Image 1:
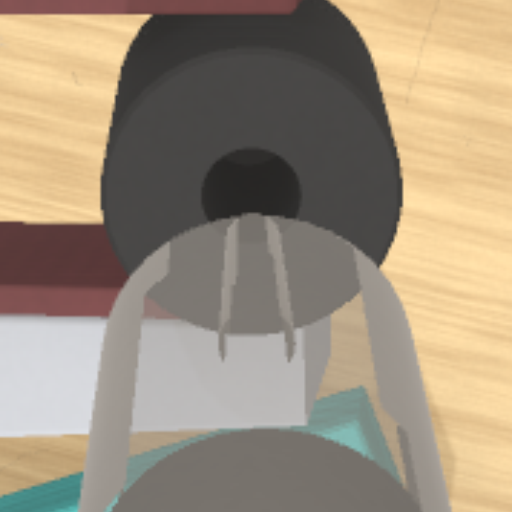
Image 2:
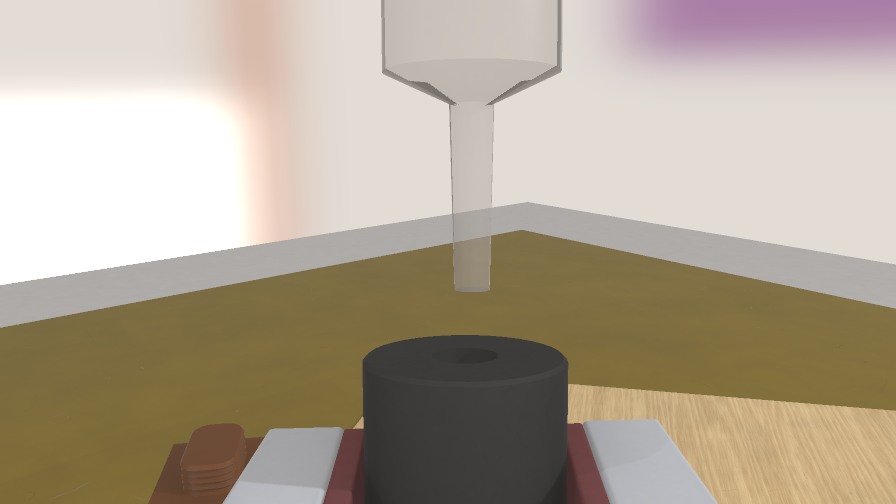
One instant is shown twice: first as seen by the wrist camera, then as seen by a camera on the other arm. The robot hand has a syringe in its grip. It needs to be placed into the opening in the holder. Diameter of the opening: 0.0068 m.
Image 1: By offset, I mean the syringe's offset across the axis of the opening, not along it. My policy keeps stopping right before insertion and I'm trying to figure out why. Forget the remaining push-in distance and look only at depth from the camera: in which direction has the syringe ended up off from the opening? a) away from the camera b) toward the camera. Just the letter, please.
a
